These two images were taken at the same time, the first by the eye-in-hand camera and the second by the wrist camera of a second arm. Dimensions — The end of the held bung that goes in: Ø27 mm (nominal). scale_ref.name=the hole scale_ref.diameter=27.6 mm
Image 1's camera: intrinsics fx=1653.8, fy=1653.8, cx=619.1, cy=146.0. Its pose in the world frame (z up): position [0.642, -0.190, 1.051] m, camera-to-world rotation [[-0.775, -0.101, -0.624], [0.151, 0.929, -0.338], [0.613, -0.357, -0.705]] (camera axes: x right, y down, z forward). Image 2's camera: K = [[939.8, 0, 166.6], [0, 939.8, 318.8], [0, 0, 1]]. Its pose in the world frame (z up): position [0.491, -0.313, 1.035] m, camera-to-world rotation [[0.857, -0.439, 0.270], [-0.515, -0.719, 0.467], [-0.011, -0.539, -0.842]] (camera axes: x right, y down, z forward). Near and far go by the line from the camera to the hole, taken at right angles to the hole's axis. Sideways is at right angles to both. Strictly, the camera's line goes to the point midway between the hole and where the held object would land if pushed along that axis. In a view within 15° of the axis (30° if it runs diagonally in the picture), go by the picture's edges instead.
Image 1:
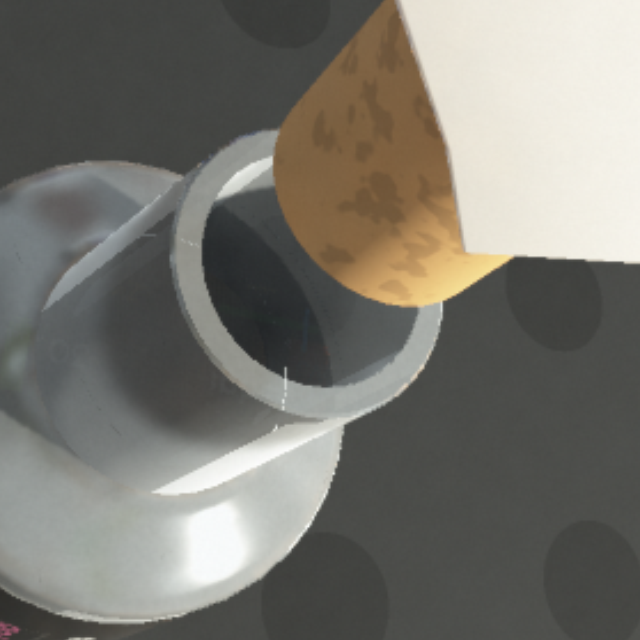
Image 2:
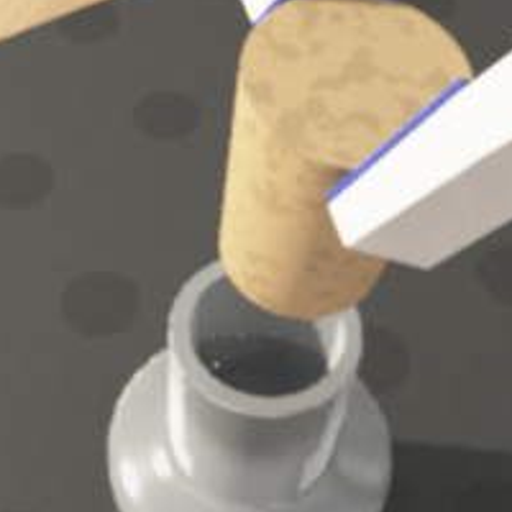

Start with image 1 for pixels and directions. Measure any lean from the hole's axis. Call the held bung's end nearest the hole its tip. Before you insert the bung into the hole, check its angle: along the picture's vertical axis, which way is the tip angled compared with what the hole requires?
Down

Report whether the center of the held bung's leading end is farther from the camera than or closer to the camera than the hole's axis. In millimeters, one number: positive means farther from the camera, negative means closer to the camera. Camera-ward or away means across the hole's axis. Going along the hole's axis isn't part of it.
-3

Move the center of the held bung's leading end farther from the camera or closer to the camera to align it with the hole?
farther

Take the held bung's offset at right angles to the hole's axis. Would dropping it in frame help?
Yes

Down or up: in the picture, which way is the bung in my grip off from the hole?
up
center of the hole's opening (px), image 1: (315, 268)
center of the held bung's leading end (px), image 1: (387, 191)
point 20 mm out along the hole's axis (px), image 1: (408, 209)
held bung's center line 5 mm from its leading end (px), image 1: (411, 169)
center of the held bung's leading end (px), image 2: (300, 248)
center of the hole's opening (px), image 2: (266, 328)
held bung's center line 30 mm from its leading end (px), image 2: (341, 124)
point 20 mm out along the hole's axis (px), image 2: (276, 262)
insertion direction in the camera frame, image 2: [0.01, 0.54, 0.84]
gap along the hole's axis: 22 mm
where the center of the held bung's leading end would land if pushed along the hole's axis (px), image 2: (286, 323)
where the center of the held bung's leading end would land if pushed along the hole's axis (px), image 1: (284, 258)
